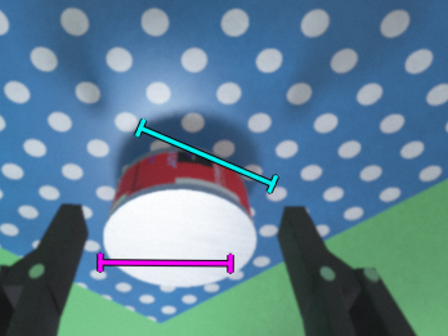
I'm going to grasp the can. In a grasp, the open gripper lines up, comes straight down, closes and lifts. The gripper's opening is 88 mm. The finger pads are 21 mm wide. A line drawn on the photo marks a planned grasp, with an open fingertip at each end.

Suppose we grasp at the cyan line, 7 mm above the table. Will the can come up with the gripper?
No
